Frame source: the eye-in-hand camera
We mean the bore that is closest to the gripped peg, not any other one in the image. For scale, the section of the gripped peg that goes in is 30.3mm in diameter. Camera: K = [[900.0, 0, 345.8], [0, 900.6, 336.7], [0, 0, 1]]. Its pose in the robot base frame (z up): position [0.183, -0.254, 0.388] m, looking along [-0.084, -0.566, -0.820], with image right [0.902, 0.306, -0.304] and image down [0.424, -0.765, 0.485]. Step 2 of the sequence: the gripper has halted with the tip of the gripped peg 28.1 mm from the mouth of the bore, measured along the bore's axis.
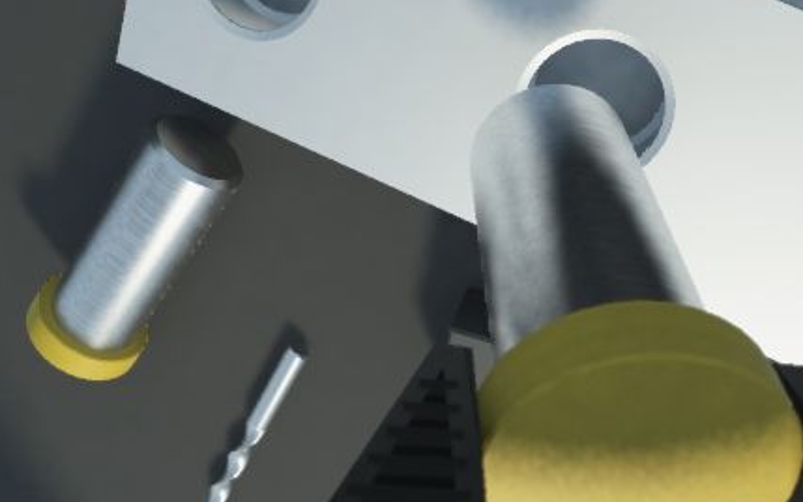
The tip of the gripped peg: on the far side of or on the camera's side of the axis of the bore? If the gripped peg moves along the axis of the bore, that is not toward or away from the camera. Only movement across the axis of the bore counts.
far side
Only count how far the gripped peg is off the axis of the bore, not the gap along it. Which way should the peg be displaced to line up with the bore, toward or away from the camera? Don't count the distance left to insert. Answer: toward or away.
toward
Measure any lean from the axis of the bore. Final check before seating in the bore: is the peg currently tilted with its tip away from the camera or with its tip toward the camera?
It is tilted with its tip 4° toward the camera.
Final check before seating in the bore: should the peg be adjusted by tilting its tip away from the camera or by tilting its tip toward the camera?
It should be adjusted by tilting its tip 4° away from the camera.
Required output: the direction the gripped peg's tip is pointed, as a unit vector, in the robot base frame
[-0.28, 0.04, -0.96]
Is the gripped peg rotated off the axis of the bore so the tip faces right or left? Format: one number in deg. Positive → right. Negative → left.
-16
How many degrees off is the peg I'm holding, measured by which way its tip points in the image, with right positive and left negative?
-16°
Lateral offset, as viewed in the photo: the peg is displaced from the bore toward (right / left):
Left
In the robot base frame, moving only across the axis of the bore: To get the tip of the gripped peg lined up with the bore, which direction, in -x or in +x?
+x
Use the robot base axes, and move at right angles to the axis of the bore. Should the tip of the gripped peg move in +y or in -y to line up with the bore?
+y
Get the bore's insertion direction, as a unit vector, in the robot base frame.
[0.00, 0.00, -1.00]
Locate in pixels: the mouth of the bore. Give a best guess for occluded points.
(592, 110)
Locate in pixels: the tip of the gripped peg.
(546, 153)
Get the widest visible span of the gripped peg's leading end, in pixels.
138 px
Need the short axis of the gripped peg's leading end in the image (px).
118 px
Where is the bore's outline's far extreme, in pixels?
(570, 173)
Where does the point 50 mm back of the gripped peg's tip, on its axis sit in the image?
(586, 301)
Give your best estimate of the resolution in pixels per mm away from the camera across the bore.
4.6
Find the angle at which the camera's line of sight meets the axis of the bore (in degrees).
16°
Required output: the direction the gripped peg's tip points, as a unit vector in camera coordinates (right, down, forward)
[0.05, -0.61, 0.79]
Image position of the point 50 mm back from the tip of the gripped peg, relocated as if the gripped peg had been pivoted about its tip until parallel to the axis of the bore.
(505, 258)
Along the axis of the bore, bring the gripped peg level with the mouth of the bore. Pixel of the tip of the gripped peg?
(561, 113)
